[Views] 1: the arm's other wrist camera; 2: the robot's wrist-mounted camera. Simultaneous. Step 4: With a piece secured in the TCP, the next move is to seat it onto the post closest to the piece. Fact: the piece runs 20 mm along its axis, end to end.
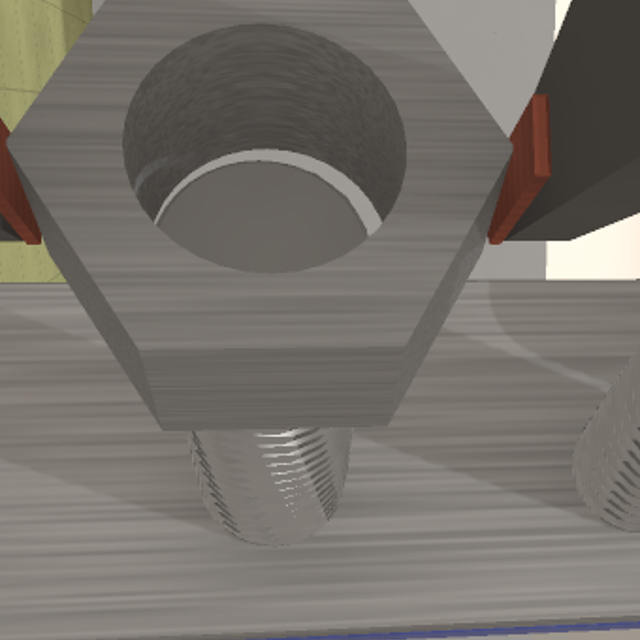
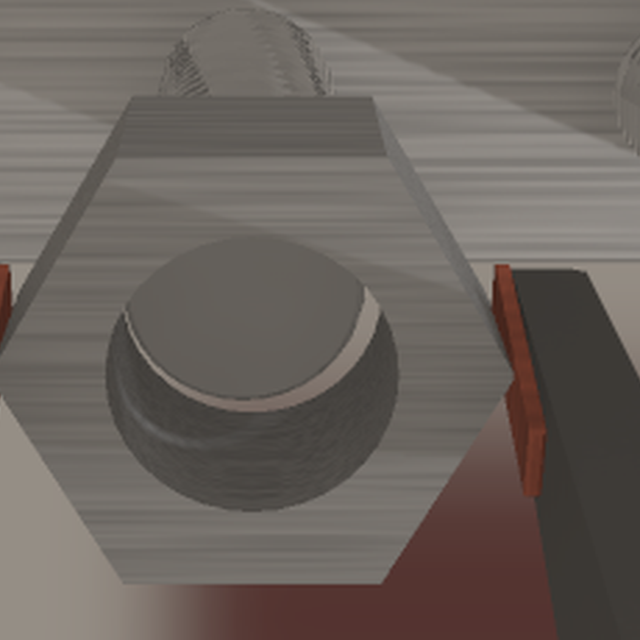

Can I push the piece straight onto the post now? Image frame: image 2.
No. Move the piece 0.9 mm left. Then guide it straight on.
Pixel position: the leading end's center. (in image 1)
(270, 255)
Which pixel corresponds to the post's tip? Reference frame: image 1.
(262, 255)
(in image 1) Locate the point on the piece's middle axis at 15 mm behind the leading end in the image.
(268, 177)
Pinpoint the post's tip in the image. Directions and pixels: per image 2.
(243, 290)
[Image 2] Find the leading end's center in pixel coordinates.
(252, 291)
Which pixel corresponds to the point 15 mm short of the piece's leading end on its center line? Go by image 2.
(252, 352)
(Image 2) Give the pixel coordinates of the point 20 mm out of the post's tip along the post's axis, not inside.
(241, 374)
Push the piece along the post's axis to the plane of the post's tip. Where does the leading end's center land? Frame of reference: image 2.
(252, 290)
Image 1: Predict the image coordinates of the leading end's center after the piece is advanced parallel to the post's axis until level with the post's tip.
(270, 255)
